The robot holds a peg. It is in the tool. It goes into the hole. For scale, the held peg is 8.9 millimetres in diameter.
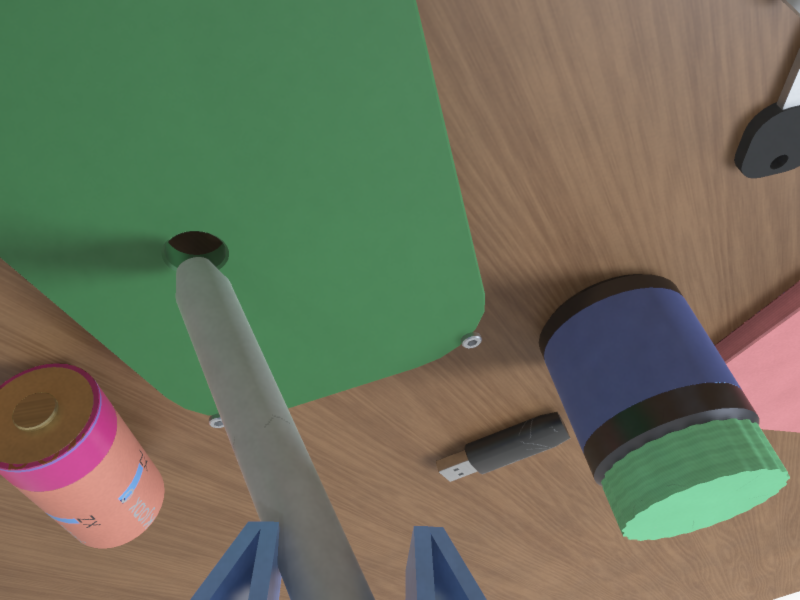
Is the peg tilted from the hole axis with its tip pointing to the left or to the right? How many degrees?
left, 15.5 degrees
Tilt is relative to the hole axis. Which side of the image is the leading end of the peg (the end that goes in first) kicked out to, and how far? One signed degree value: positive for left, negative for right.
15.5°
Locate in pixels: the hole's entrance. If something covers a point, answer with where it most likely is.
(195, 254)
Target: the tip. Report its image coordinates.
(194, 270)
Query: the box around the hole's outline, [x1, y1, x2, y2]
[164, 233, 226, 273]
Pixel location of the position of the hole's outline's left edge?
(164, 253)
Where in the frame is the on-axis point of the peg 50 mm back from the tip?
(311, 547)
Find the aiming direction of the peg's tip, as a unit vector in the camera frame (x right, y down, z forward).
[-0.46, -0.71, 0.53]
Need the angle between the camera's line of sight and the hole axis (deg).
45.8 degrees
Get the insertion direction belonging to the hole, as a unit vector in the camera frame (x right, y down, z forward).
[-0.21, -0.76, 0.61]
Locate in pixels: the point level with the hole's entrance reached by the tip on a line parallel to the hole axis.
(194, 254)
